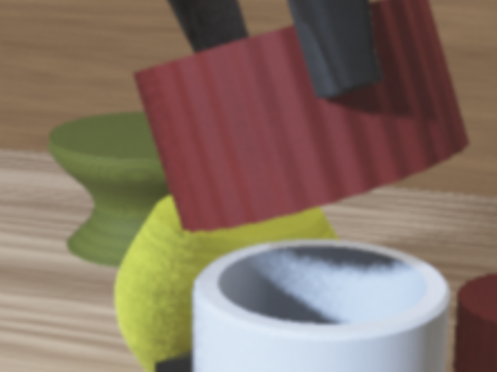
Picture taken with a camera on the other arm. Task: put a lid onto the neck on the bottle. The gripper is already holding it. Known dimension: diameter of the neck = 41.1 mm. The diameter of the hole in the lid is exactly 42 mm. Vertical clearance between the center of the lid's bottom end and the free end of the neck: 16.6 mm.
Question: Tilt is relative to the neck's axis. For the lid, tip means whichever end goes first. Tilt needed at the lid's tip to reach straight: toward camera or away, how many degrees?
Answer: Away, 10°
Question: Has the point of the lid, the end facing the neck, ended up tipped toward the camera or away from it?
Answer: Toward the camera
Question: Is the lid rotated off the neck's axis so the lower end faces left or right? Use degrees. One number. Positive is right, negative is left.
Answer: +18
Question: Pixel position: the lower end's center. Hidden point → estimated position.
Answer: (325, 183)
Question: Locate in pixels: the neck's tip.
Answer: (322, 281)
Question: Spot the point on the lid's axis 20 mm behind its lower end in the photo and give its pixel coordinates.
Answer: (289, 60)
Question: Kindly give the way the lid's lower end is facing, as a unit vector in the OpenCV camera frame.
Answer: [0.28, 0.95, 0.12]
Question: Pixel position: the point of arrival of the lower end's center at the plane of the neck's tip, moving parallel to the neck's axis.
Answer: (323, 282)
